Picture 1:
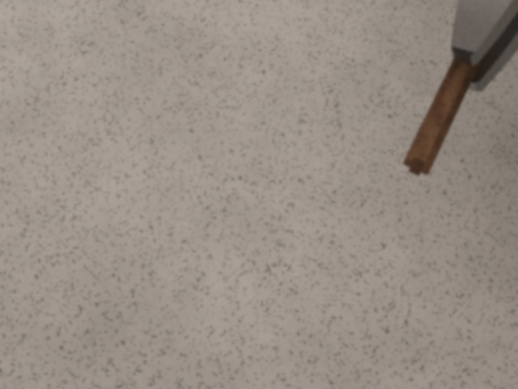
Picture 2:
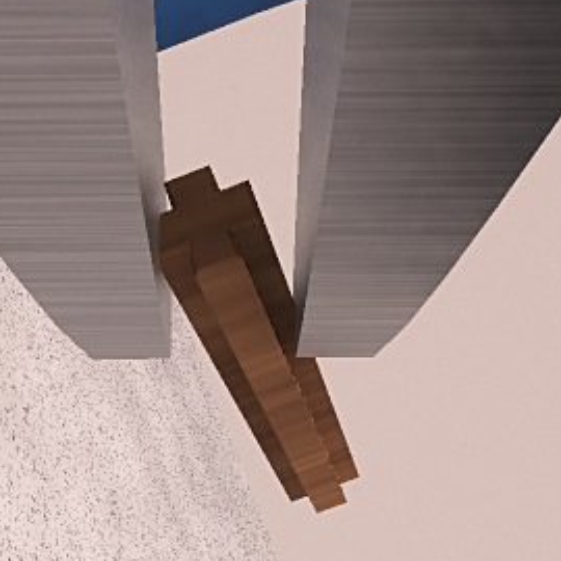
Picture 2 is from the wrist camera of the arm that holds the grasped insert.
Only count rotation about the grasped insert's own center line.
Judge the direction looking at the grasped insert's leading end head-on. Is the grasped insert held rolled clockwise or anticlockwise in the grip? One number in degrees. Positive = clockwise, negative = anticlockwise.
17

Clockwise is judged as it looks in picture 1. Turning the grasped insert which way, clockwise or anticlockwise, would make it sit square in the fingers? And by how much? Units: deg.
Anticlockwise, 17°

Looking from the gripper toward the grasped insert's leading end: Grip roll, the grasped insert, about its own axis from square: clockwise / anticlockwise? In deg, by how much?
Anticlockwise, 17°
